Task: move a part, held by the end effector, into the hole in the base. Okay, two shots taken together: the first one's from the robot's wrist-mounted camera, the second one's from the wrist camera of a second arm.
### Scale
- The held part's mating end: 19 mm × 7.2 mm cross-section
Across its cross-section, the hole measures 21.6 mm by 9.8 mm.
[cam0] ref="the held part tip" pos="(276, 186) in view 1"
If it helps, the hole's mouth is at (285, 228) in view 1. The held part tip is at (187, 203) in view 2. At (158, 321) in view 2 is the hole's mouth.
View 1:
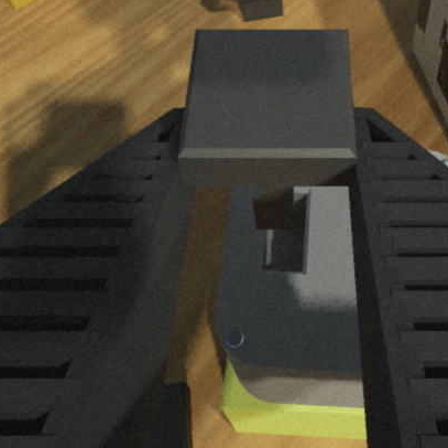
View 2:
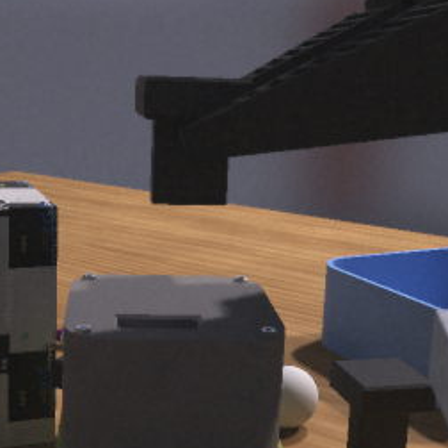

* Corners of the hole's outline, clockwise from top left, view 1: (269, 189), (307, 191), (302, 270), (261, 268)
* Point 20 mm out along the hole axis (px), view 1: (280, 187)
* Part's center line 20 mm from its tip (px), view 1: (272, 128)
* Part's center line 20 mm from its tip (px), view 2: (190, 125)
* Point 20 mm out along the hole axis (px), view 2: (161, 247)
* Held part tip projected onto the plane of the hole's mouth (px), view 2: (183, 321)
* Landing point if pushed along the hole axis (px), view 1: (285, 253)

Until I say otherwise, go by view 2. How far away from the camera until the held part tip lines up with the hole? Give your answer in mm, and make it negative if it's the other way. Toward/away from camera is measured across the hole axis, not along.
-1

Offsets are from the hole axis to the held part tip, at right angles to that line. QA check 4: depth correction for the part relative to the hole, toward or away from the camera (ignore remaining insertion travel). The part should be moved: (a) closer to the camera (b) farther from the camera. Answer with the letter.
a

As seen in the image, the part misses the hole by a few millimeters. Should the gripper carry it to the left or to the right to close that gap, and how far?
To the left, 7 mm

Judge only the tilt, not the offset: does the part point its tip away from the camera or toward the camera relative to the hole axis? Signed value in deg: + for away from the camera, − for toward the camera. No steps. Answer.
-2

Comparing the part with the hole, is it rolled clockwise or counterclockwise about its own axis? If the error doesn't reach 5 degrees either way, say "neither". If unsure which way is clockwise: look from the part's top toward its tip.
neither

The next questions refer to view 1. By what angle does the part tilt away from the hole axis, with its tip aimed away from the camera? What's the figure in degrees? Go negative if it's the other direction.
0
